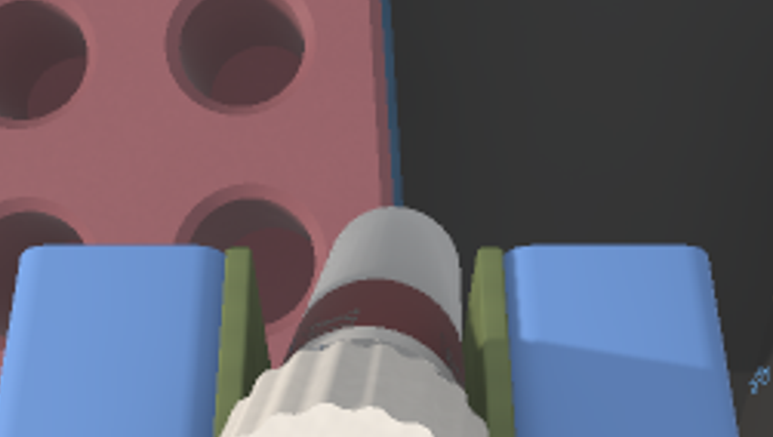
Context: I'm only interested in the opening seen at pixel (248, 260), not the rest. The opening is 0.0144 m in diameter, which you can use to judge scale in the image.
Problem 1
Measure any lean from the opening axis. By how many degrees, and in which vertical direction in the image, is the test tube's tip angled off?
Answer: 20° up
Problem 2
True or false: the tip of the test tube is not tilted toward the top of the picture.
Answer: False
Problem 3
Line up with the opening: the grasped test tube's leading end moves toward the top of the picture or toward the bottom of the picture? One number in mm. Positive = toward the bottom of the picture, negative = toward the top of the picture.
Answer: -2.8
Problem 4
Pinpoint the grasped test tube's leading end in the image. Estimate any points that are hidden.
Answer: (394,268)
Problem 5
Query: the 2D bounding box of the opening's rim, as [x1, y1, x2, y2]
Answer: [184, 196, 314, 326]
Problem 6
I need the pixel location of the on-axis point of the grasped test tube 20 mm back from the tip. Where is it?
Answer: (383,329)
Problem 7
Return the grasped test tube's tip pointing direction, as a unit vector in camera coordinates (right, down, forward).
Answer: [0.07, -0.17, 0.98]
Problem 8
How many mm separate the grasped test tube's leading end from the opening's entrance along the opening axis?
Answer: Can't tell exactly when looking along the axis: probably 14 to 28 mm. A look from the side would settle it.
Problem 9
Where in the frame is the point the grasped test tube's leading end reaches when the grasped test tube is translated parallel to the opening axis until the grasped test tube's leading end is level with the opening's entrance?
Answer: (394,285)
